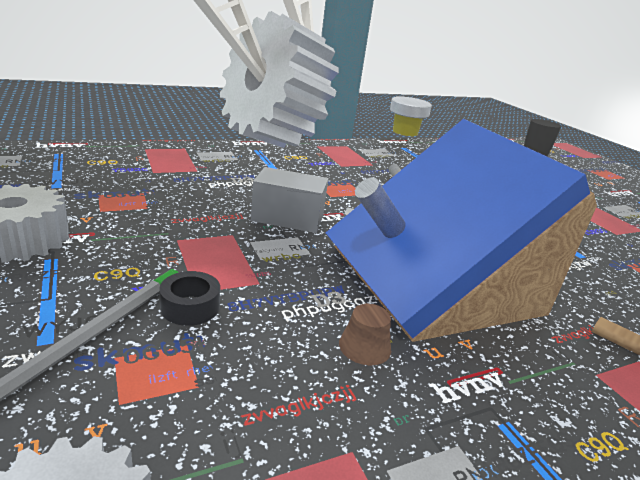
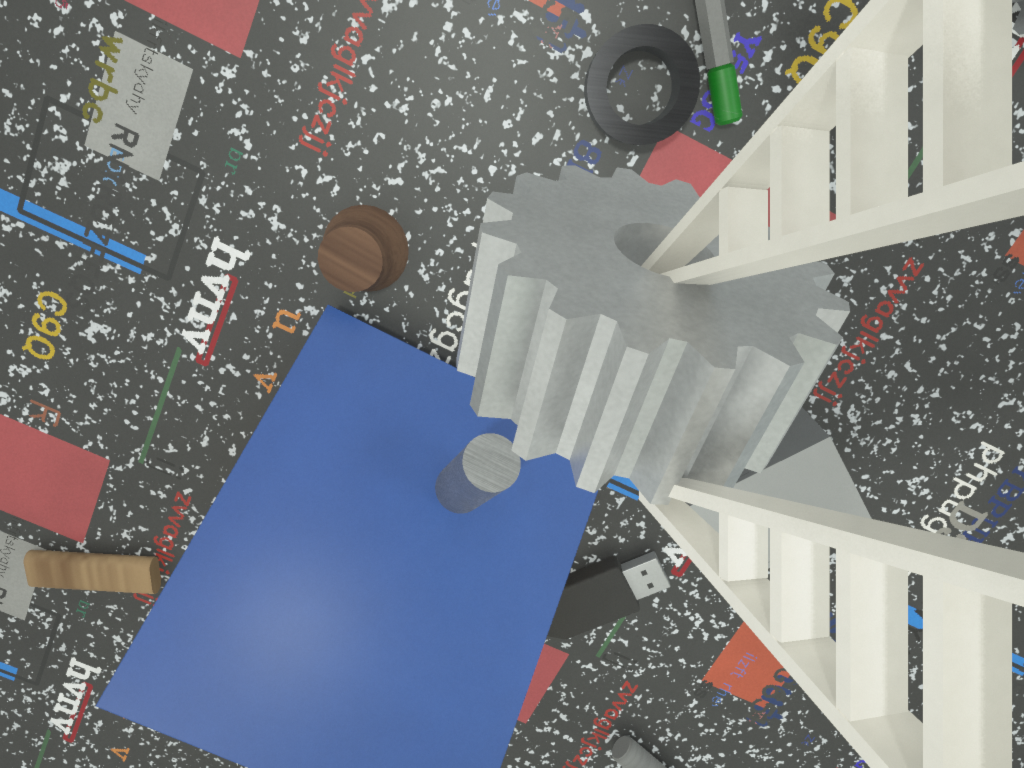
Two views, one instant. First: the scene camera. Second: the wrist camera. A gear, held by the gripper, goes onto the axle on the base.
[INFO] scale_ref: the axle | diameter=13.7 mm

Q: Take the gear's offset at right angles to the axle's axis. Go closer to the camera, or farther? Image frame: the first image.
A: Closer.
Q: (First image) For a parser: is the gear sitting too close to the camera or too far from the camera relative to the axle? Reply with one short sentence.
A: It is too far from the camera.
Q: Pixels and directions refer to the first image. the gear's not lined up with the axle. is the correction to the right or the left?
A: to the right
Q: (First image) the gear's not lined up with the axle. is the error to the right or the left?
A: to the left
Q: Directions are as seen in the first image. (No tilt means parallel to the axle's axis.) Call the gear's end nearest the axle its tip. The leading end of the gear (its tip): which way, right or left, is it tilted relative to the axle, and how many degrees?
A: Right, 24°
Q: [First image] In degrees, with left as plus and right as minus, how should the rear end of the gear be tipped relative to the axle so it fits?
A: -24°
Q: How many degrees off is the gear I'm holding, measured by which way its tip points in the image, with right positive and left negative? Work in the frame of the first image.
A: 24°
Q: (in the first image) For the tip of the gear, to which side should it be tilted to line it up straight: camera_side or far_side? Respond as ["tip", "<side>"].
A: ["tip", "camera_side"]
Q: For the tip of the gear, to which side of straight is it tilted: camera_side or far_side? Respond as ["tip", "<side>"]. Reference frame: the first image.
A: ["tip", "far_side"]
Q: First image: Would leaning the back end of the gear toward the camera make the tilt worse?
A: Yes
